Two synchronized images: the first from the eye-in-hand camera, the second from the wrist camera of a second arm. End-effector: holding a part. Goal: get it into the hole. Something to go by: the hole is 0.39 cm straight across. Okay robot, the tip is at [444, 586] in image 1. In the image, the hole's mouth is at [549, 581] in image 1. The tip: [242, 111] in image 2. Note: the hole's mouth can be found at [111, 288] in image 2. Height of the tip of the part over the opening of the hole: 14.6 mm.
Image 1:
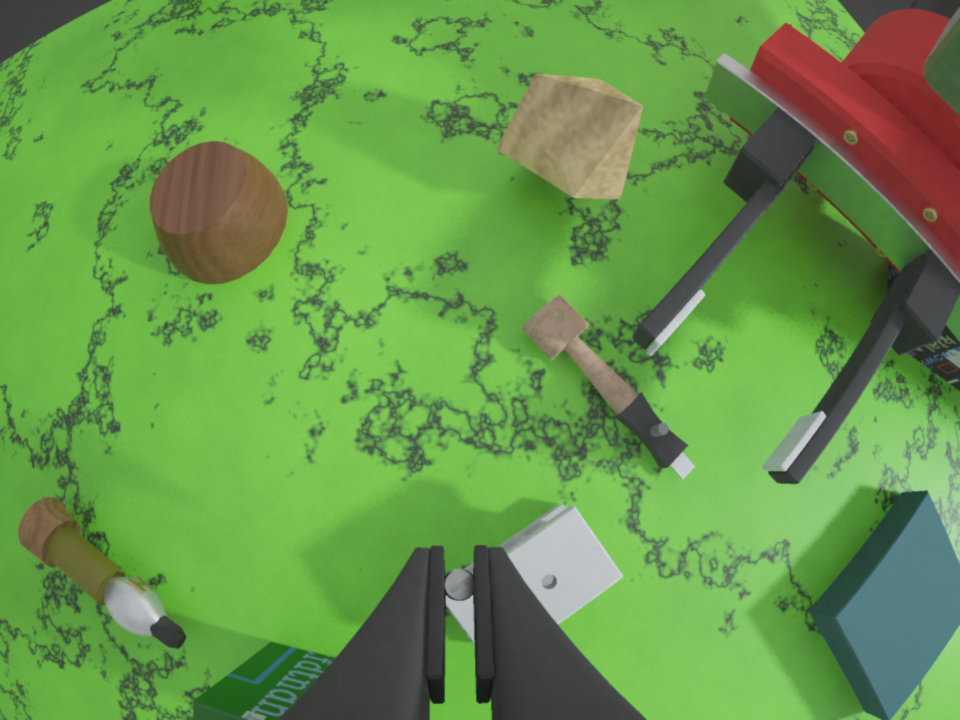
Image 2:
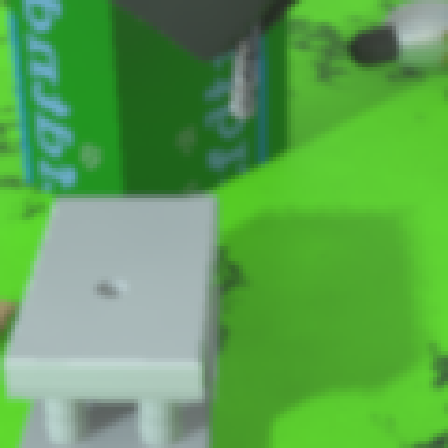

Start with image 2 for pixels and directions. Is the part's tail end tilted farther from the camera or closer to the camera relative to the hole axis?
Closer
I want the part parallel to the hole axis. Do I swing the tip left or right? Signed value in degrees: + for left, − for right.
-3.8
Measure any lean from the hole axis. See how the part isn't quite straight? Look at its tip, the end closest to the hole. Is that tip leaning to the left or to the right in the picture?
Left
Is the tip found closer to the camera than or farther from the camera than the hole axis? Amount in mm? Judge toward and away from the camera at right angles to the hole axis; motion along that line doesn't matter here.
17.9 mm farther
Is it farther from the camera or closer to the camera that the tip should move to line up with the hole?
Closer
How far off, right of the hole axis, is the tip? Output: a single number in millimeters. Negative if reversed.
17.5
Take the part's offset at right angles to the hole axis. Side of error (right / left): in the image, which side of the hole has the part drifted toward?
Right
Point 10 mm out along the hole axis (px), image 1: [557, 589]
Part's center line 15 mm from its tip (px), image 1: [453, 585]
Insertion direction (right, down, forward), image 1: [-0.01, 0.24, 0.97]
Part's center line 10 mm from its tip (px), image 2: [247, 47]
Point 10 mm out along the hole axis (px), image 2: [106, 216]
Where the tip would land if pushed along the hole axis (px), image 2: [245, 210]
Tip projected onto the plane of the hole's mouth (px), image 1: [446, 574]
